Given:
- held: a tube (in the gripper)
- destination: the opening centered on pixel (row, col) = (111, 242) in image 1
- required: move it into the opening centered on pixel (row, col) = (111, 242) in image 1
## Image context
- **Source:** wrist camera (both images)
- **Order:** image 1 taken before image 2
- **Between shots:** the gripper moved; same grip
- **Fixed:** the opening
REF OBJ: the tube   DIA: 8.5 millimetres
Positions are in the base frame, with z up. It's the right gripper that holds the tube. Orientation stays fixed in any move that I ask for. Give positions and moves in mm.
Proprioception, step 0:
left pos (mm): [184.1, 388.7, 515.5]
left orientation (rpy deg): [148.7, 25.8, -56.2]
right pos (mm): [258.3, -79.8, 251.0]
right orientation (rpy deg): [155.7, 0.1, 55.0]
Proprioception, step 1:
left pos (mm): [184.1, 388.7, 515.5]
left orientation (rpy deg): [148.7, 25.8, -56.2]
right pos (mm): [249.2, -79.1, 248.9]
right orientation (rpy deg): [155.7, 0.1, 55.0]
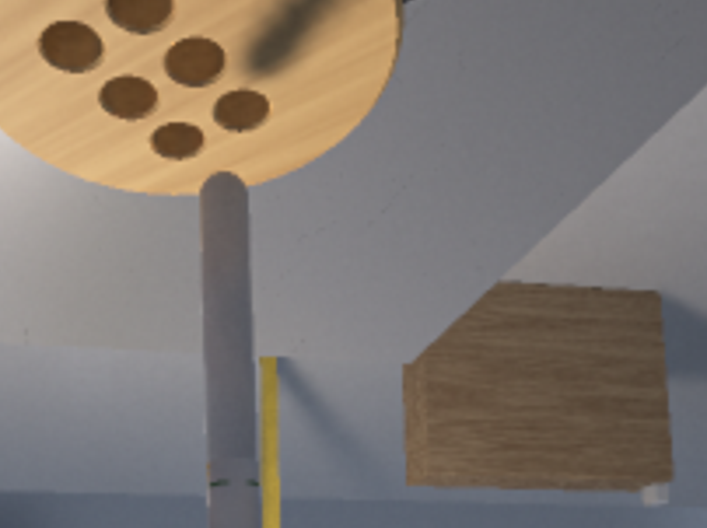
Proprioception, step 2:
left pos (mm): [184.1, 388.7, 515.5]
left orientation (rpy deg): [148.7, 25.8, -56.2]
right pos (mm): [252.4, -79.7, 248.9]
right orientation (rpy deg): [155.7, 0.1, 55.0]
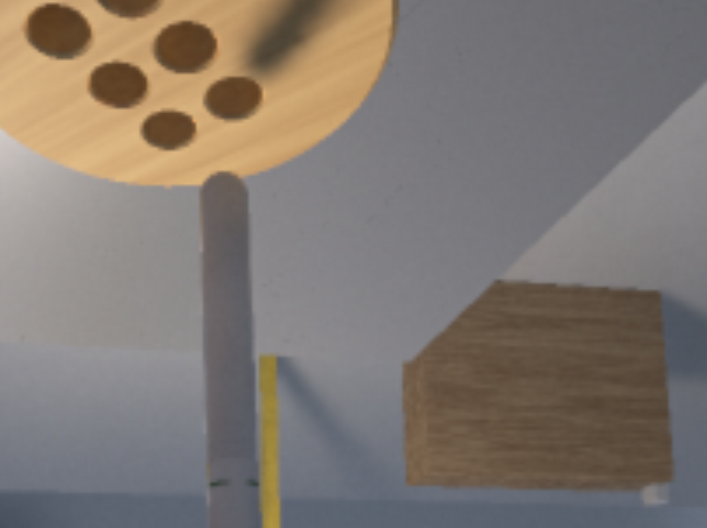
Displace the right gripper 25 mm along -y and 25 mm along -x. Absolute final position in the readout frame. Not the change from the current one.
[227.4, -104.7, 248.9]

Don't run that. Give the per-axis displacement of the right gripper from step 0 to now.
[-5.9, 0.1, -2.1]
